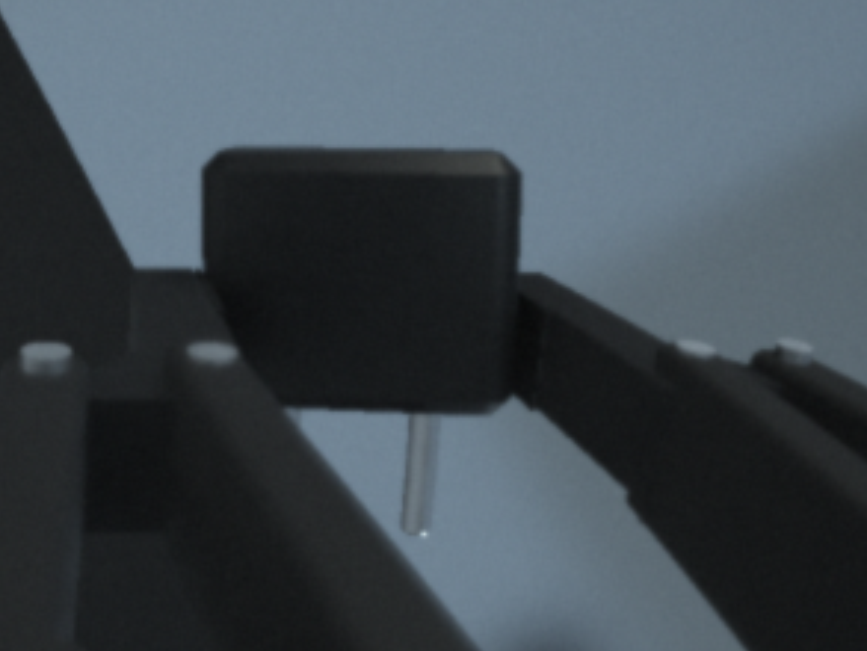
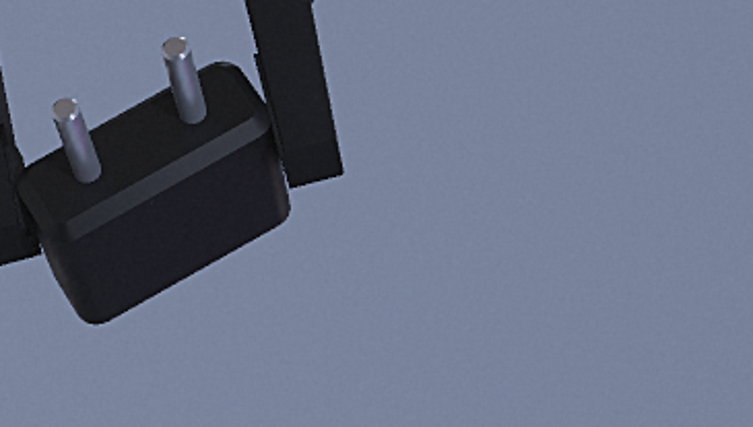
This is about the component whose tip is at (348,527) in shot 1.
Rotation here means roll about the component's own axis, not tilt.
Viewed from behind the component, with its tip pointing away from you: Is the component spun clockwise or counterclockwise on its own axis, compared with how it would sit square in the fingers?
clockwise

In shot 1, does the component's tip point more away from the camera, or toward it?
away

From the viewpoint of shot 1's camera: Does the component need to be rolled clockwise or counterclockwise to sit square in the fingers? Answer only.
counterclockwise

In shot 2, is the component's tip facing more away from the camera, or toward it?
toward
